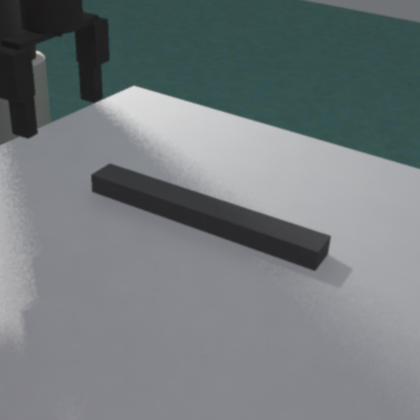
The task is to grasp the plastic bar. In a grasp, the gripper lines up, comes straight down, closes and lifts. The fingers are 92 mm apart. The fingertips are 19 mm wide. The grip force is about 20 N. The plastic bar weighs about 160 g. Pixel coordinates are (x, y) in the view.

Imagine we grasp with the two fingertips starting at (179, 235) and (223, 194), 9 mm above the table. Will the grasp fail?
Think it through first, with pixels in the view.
Way in: clear.
The fingers overlap it by 12 mm from their tips.
Width at the pads: 32 mm
Once gripped, the pads press on it head-on.
Weight: about 160 g
Center of mass: (203, 212), 1 mm horizontally from the middle of where it's gripped
The pads can hold that.
Answer: No
